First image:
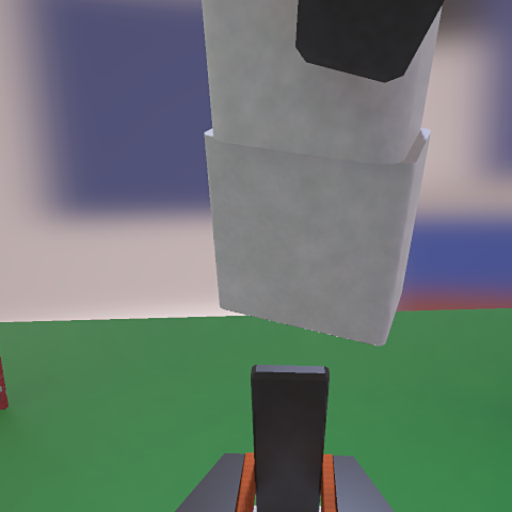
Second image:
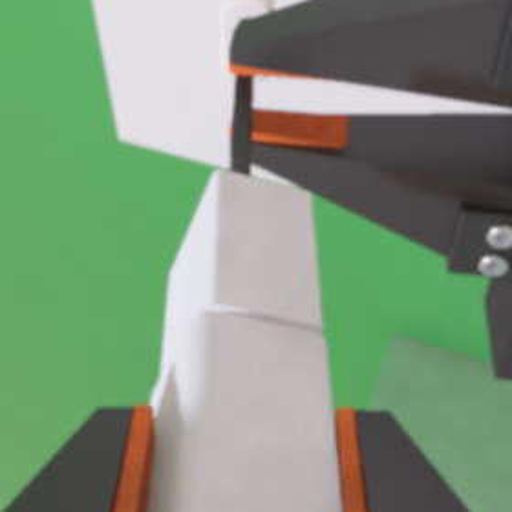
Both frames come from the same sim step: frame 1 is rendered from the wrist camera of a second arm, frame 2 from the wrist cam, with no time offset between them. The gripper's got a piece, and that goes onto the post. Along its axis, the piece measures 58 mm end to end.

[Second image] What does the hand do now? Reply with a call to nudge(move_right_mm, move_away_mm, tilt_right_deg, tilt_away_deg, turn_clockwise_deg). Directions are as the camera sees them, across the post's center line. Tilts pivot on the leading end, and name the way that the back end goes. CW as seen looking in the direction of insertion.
nudge(-0.1, 3.2, -2, 0, -19)

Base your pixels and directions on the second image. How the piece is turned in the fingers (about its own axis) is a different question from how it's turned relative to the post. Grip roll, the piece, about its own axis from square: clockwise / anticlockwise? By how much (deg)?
19 deg clockwise

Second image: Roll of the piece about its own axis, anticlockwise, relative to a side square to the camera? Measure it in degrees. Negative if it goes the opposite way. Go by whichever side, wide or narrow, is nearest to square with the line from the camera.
-18
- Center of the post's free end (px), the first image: (290, 368)
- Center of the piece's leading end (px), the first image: (313, 300)
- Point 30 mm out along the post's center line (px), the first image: (293, 189)
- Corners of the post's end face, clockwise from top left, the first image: (255, 364), (325, 365), (325, 373), (254, 372)
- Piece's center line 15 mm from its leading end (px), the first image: (318, 203)
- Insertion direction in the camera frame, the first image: [-0.04, 0.83, 0.56]
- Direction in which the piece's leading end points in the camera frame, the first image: [-0.04, 0.81, 0.58]
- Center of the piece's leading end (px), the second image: (237, 236)
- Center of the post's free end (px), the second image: (239, 190)
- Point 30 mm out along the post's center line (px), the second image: (231, 340)
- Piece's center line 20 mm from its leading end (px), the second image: (236, 347)
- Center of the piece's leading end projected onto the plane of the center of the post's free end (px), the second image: (240, 175)
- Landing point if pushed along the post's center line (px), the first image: (310, 370)
